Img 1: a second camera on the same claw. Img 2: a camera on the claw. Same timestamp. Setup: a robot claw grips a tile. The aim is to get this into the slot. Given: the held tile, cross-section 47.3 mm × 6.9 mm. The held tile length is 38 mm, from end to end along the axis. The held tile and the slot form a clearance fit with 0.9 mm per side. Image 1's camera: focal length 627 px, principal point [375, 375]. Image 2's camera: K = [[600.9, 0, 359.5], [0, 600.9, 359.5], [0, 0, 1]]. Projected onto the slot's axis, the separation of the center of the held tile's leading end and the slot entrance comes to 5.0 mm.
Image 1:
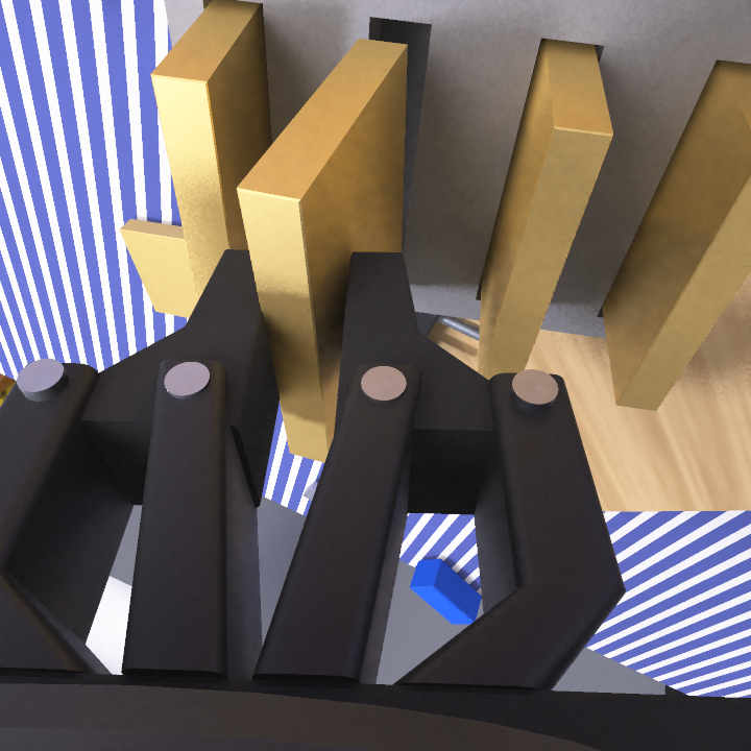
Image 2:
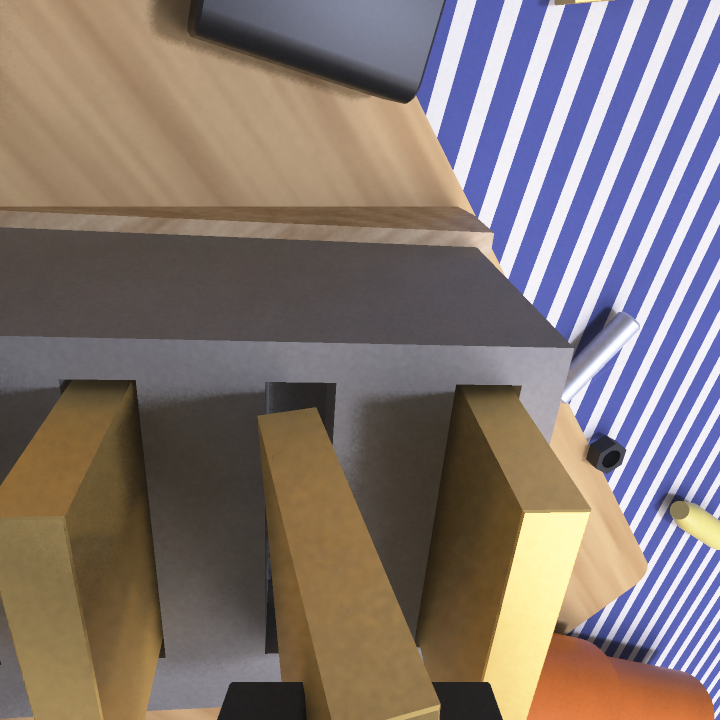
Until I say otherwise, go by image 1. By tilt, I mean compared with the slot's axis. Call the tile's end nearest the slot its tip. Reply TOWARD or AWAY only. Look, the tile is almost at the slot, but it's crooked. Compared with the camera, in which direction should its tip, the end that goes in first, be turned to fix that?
AWAY
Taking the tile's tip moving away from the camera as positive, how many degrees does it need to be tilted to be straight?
2°
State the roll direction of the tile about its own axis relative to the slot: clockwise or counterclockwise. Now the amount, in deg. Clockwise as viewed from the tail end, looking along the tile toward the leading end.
Counterclockwise, 4°
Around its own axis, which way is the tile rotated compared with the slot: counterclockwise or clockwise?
Counterclockwise
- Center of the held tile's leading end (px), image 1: [383, 193]
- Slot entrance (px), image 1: [387, 176]
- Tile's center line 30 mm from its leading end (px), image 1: [316, 314]
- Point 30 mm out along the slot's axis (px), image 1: [360, 295]
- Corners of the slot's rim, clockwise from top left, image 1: [369, 16], [431, 24], [399, 289], [355, 282]
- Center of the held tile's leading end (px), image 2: [296, 561]
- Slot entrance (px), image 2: [296, 534]
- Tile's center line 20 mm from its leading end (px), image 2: [331, 698]
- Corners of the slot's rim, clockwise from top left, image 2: [265, 381], [336, 382], [320, 651], [264, 653]
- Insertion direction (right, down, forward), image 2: [-0.10, -0.45, 0.89]
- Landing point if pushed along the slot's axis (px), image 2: [296, 535]
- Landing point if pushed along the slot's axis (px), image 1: [387, 176]
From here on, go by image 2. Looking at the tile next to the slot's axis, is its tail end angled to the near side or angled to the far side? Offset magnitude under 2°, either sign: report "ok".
ok
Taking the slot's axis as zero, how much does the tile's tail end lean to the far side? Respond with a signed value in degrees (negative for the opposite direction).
-1
